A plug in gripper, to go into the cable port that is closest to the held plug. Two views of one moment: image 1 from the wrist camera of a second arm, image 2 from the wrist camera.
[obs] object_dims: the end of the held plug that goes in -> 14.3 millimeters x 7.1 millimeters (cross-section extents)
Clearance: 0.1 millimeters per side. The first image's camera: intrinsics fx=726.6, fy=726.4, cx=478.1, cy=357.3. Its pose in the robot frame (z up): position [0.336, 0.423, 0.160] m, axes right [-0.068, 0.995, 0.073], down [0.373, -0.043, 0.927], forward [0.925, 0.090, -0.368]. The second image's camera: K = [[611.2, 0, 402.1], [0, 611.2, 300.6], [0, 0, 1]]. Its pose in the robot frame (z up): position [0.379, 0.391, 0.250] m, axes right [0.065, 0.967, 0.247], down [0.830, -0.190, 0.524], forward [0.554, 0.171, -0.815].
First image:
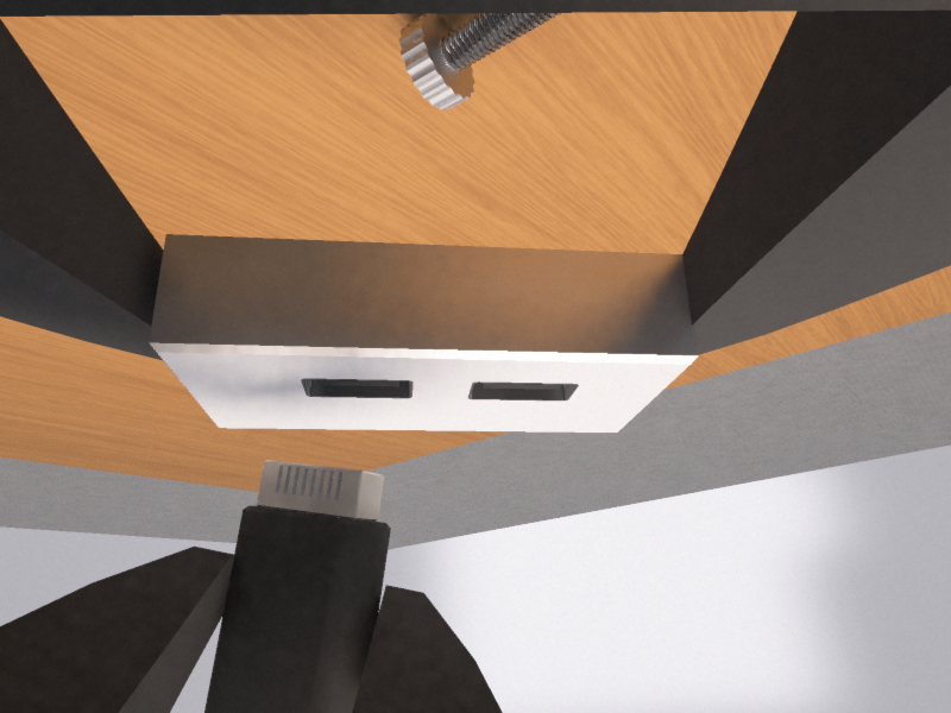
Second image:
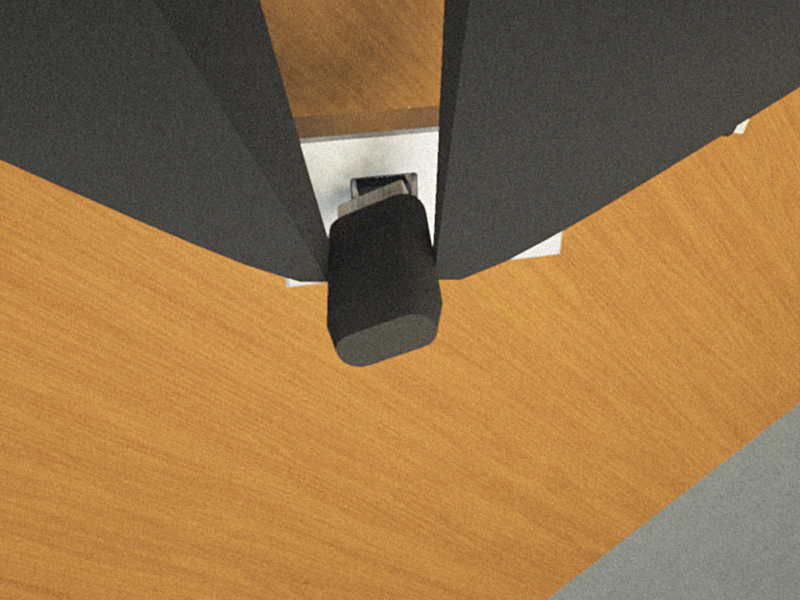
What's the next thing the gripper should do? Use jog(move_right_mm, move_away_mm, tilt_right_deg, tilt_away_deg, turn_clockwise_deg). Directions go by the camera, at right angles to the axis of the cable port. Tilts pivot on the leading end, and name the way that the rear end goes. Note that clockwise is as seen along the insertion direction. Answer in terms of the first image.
jog(3.9, 2.2, 6, -10, 23)

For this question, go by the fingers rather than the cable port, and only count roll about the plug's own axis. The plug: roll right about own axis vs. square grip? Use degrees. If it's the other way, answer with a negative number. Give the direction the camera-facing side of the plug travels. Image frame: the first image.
-21.4

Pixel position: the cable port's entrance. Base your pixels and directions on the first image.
[358, 388]

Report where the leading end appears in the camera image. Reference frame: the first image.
[325, 467]

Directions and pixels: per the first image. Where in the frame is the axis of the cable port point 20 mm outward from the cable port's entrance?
[352, 532]

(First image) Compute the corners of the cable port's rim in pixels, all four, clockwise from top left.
[303, 379], [410, 381], [409, 397], [308, 395]

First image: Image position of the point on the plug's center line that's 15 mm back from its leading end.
[305, 585]

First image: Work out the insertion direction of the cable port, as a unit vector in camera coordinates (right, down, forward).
[-0.02, -0.93, 0.36]

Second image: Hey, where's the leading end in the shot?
[376, 205]

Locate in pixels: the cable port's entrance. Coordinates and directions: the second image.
[384, 191]

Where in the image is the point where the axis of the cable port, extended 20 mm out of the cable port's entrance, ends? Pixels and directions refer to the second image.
[402, 232]

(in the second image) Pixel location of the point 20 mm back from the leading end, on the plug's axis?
[380, 268]

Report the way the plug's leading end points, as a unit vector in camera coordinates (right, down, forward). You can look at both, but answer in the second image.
[-0.07, -0.68, 0.73]

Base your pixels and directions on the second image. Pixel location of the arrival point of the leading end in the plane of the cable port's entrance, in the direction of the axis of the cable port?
[367, 182]

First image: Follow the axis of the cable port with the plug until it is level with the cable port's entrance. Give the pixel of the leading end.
[330, 382]
